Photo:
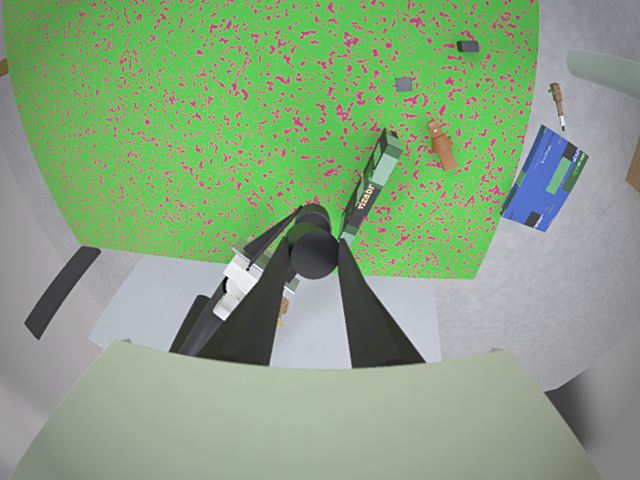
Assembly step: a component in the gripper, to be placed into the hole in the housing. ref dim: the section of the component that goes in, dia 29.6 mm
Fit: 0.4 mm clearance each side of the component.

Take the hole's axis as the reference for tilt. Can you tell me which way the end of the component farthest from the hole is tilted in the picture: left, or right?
Right
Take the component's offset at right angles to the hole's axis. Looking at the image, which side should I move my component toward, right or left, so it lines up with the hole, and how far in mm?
Right, 6.4 mm
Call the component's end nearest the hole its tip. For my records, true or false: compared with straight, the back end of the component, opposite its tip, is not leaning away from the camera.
True
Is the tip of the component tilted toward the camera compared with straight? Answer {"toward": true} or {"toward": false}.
{"toward": false}
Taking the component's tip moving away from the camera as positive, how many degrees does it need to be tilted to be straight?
-5°
